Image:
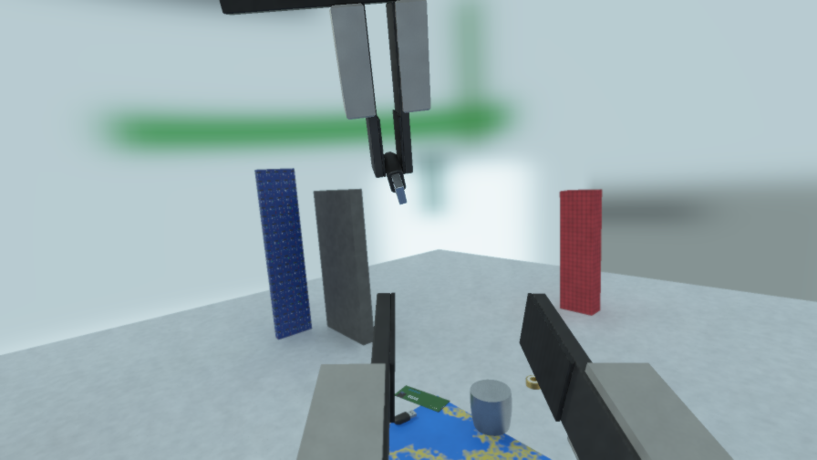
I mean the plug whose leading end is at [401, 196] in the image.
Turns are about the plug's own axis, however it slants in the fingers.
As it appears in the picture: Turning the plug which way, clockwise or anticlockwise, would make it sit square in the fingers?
clockwise
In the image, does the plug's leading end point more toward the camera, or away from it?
toward
